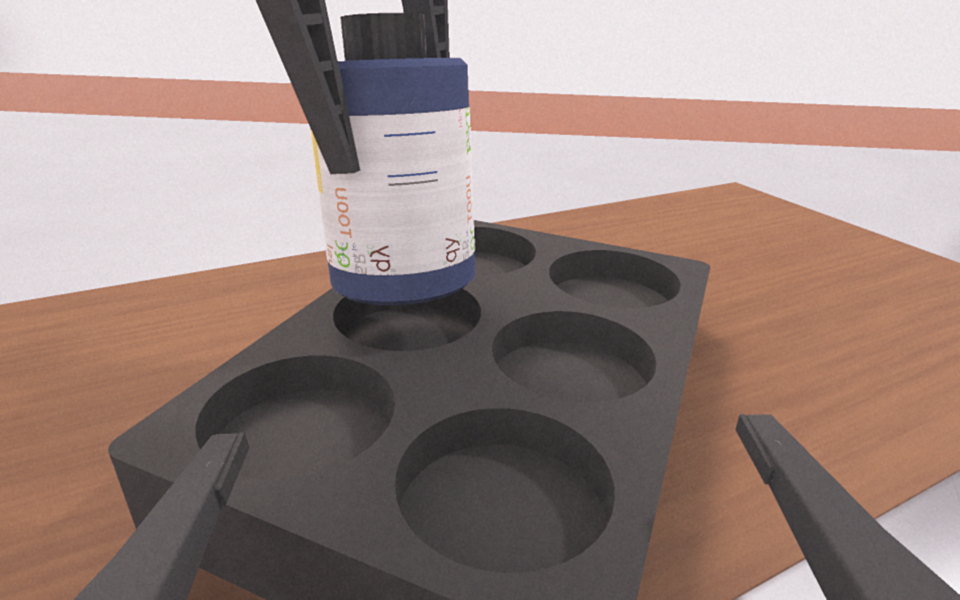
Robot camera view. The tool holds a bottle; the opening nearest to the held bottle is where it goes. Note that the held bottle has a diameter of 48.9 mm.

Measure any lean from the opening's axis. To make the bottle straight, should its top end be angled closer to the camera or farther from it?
It should be angled closer to the camera.

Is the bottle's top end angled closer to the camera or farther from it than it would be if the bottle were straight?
It's angled farther from the camera.

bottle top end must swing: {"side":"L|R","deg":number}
{"side":"R","deg":2}

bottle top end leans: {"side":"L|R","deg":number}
{"side":"L","deg":2}

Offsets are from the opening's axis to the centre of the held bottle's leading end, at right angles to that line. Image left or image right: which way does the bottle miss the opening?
Image left

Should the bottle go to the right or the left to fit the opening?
It should go to the right.

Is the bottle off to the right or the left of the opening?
It's off to the left.
